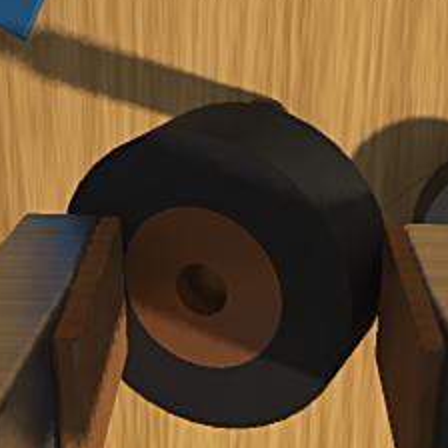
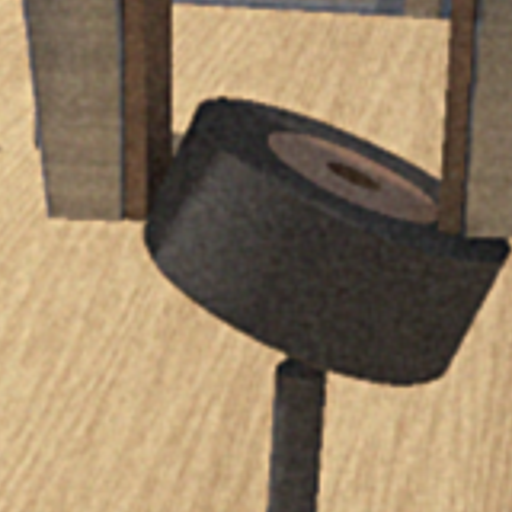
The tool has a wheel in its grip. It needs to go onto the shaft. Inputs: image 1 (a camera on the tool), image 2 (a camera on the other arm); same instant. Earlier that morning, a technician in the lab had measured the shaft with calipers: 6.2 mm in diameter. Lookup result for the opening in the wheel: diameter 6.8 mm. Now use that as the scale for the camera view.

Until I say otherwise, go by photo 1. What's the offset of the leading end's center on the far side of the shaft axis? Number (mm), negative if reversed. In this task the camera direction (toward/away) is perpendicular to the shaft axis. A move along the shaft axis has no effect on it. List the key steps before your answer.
Photo 1: leading end at (254, 244), shaft at (247, 241)
Photo 2: leading end at (293, 301), shaft at (301, 362)
Let g be the gap along the axis, d the offset away from photo 1's camera, and s the offset to the right in photo 1
s ≈ 1.0 mm
In photo 1 it looks 0.3 mm out along the axis: 0.3 g + 0.95 d - 0.01 s = 0.3
In photo 2 it looks 6.8 mm out along the axis: 0.92 g + 0.38 d + 0.08 s = 6.8
Solving: g = 8.2 mm, d = -2.3 mm
Final answer: -2.3
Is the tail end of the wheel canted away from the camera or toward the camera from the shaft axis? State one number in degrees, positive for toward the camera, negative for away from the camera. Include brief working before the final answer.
Leading end at (254, 244)
10 mm back along its center line: (222, 272)
If it were straight, that would be at (251, 269)
The difference has a component of 8.8 px away from the camera
At about 7.65 px/mm, that's 8.8 / 7.65 = 1.2 mm
Its tail end leans asin(1.2 / 10) = 7° that way, so its leading end points toward the camera
Final answer: -7
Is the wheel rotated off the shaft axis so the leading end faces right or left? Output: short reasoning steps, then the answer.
Leading end at (254, 244)
10 mm back along its center line: (222, 272)
If it were straight, that would be at (251, 269)
The difference has a component of 28.5 px left
At about 8.17 px/mm, that's 28.5 / 8.17 = 3.5 mm
Its tail end leans asin(3.5 / 10) = 20° that way, so its leading end points right
Final answer: right
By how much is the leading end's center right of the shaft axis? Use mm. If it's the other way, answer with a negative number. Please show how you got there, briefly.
Leading end at (254, 244), shaft at (247, 241)
Gap along the axis ≈ 8.3 mm
Pushed straight on, it lands at (256, 226)
Its miss has a component of 7.0 px right
Scale that way ≈ 7.22 px/mm
Offset = 7.0 / 7.22 = 1.0 mm
Final answer: 1.0
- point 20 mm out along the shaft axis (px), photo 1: (240, 290)
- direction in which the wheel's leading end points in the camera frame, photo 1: [0.31, -0.43, 0.85]
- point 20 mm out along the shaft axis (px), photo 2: (312, 196)
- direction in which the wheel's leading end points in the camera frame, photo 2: [-0.37, 0.82, 0.44]
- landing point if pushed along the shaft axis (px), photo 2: (289, 368)
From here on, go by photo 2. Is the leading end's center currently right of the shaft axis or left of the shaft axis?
left
